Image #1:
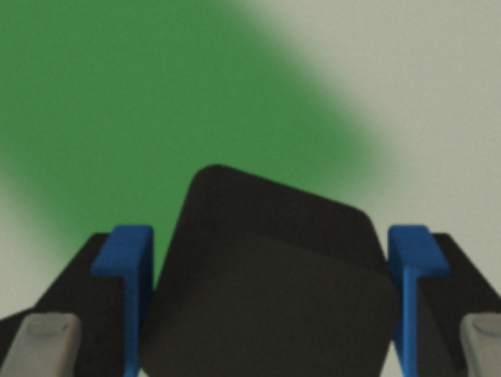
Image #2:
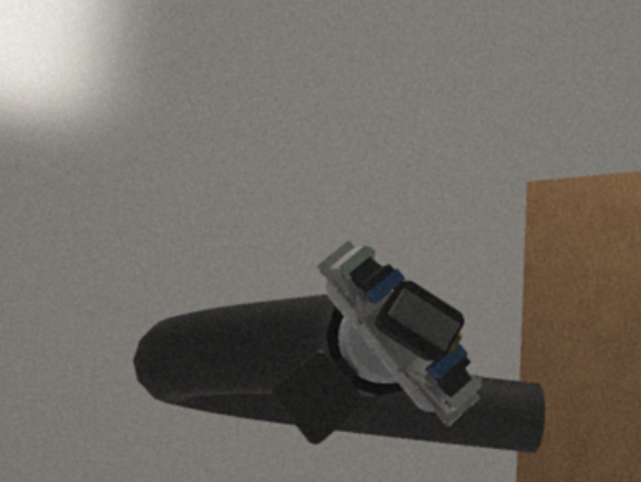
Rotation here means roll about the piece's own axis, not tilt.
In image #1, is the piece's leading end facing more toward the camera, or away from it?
away

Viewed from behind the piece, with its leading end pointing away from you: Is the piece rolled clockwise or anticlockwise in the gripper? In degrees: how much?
clockwise, 18°

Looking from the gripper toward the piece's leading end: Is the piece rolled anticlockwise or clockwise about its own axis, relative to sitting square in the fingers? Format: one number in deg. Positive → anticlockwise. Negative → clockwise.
-18
